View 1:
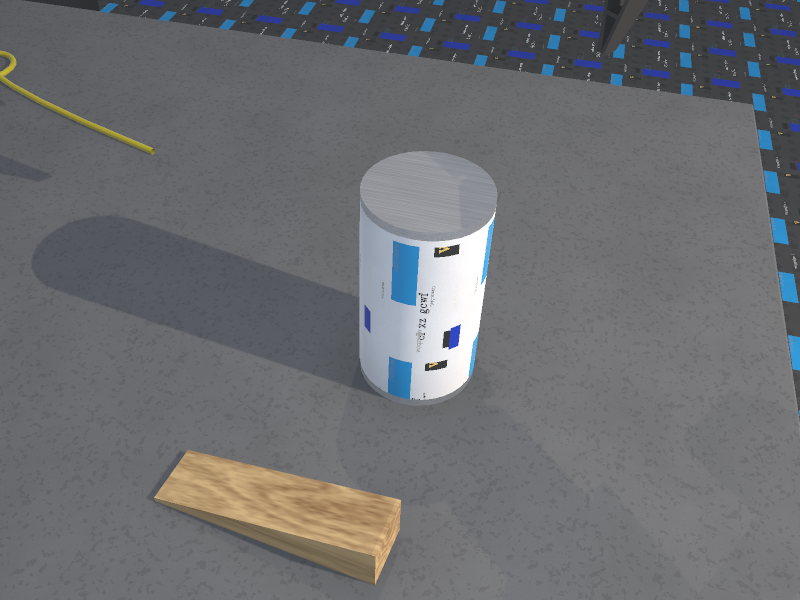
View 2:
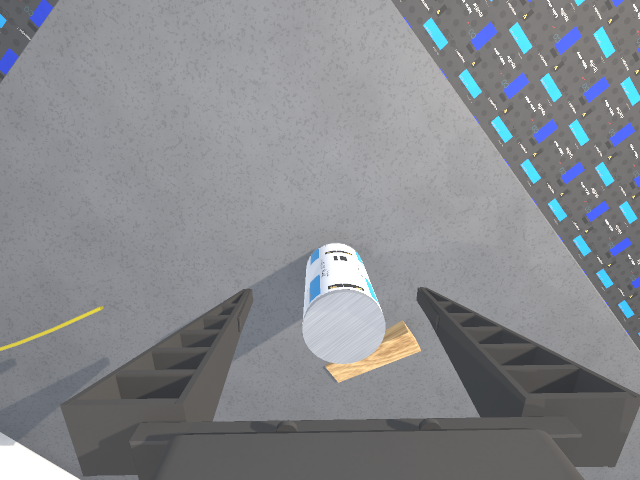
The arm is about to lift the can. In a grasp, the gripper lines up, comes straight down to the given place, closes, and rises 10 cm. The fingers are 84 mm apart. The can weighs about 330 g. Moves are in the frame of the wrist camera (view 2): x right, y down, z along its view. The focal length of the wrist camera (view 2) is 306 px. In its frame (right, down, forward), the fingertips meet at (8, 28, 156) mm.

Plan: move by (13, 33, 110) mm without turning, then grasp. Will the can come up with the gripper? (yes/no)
yes

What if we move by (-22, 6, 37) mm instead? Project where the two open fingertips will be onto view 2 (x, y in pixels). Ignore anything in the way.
(230, 293) and (363, 292)

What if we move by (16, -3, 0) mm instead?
(283, 289) and (447, 287)

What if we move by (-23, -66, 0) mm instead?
(207, 165) and (372, 165)

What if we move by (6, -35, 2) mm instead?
(264, 226) and (426, 225)

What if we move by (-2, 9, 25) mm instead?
(258, 302) and (399, 301)

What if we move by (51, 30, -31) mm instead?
(362, 382) and (565, 379)

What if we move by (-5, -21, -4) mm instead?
(241, 253) and (410, 252)

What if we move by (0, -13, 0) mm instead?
(252, 269) and (416, 268)
